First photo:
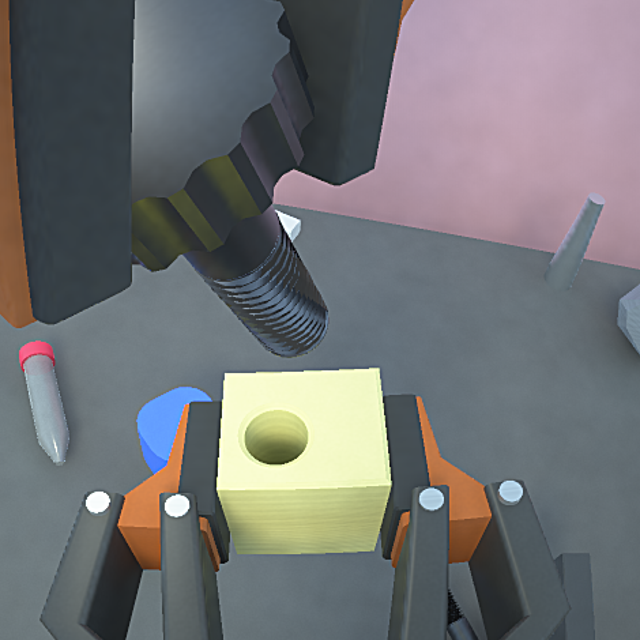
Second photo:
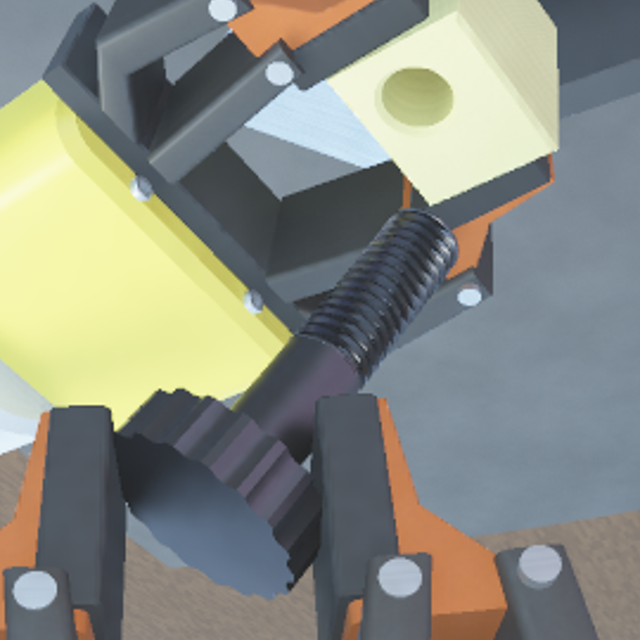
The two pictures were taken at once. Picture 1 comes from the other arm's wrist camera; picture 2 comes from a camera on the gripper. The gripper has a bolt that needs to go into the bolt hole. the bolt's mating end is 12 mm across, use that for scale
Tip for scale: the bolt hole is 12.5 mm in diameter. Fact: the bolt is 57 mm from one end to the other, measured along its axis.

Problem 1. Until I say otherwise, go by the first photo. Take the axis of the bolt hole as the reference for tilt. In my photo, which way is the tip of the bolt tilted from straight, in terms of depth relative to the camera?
Away from the camera

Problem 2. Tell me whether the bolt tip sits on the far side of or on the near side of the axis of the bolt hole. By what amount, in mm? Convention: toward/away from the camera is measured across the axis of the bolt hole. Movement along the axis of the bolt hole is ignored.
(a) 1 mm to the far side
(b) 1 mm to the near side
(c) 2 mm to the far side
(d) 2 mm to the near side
c

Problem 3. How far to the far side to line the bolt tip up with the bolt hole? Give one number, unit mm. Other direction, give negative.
-2

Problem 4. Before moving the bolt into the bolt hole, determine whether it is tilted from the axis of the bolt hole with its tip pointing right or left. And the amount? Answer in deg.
14° right

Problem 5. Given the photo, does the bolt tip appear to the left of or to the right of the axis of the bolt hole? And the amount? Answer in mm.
4 mm right

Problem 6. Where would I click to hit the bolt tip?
[292, 323]

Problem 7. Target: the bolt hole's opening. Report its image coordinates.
[276, 434]

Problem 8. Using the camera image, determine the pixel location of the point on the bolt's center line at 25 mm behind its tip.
[242, 250]

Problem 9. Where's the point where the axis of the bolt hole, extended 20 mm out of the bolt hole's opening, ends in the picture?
[269, 375]

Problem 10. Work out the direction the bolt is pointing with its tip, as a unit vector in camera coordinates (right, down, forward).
[0.31, 0.46, 0.83]

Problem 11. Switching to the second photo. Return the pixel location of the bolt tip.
[425, 237]

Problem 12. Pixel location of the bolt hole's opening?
[417, 101]

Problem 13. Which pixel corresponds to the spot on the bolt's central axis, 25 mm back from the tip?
[337, 349]

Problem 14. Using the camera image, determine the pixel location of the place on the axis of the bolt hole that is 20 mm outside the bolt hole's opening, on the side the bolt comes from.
[404, 179]

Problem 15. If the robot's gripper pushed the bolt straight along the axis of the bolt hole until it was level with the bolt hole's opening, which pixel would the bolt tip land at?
[442, 113]

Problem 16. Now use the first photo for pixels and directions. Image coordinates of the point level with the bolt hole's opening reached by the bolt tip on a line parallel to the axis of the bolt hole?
[297, 422]
